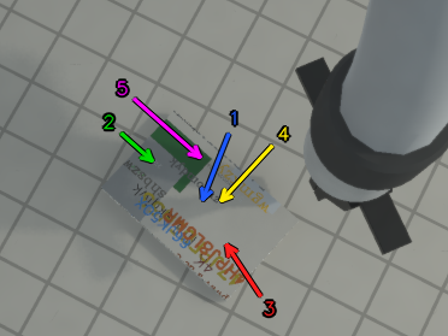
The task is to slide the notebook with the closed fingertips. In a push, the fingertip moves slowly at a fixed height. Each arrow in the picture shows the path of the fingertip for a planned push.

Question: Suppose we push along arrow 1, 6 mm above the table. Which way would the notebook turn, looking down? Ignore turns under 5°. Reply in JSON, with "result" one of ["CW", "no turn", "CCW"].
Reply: {"result": "no turn"}
